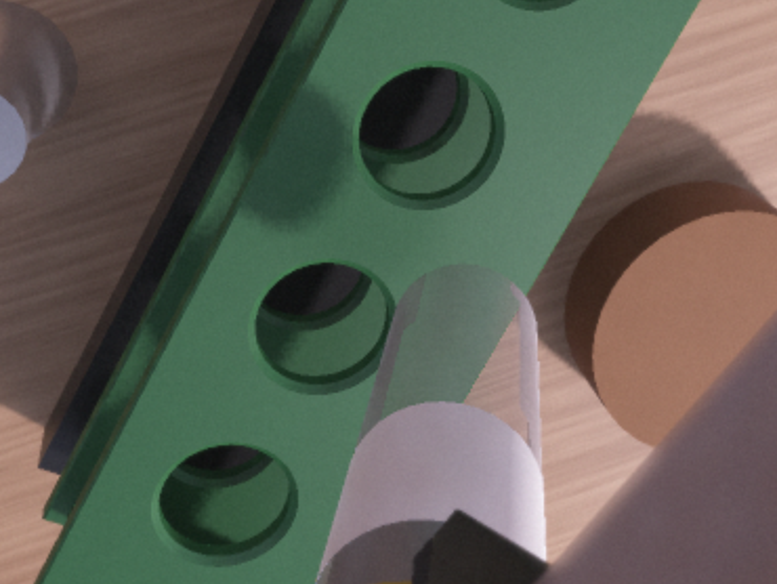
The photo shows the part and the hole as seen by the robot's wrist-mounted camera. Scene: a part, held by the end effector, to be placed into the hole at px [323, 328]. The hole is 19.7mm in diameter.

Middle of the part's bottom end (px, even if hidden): (464, 329)
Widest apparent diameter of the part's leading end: 130 px
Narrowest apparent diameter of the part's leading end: 120 px
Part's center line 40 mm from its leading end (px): (445, 485)
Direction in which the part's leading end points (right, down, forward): [0.08, -0.24, 0.97]
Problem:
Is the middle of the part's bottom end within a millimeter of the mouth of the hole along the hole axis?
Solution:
No
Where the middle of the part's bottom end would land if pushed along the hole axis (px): (435, 274)
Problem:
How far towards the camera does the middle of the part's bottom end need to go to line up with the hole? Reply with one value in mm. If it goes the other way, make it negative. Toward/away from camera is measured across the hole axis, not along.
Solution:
-1.1
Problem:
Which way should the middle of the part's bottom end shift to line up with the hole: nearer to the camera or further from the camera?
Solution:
Further
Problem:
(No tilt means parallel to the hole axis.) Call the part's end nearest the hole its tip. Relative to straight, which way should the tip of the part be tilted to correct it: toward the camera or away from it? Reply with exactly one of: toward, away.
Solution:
toward
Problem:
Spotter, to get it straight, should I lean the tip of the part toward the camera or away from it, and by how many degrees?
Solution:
Toward the camera, 11.0°
